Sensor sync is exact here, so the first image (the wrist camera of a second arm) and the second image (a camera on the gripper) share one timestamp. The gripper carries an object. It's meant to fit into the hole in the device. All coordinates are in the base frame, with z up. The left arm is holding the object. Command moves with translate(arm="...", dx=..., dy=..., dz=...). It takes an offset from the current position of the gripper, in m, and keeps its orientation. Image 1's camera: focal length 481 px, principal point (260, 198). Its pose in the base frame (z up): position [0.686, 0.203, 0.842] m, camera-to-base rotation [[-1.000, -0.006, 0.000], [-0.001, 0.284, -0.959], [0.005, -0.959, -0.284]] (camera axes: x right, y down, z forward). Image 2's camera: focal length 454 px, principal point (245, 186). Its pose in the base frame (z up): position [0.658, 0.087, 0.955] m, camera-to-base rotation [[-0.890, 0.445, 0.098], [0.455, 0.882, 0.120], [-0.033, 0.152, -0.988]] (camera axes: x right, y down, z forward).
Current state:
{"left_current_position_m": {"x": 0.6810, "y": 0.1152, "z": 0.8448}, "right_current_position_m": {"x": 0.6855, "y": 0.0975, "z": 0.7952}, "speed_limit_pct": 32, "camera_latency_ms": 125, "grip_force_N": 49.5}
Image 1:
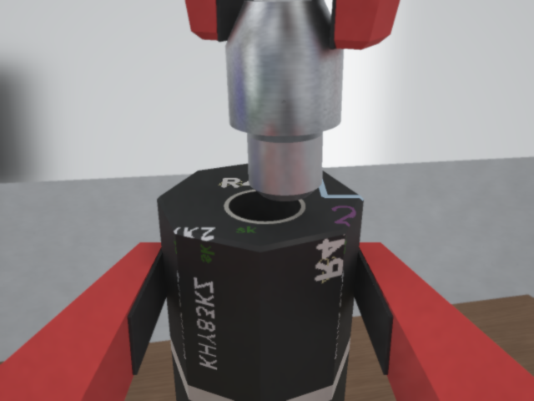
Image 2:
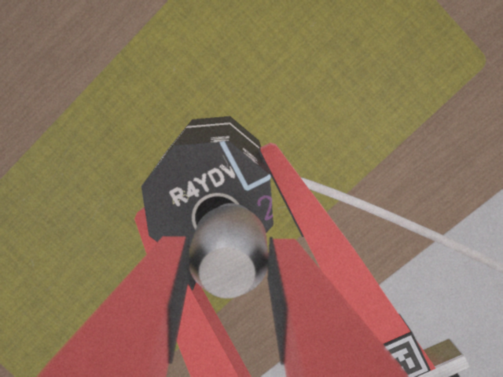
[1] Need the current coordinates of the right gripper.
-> {"x": 0.6855, "y": 0.0975, "z": 0.7952}
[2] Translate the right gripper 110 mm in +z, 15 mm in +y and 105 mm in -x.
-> translate(arm="right", dx=-0.1050, dy=0.0150, dz=0.1100)
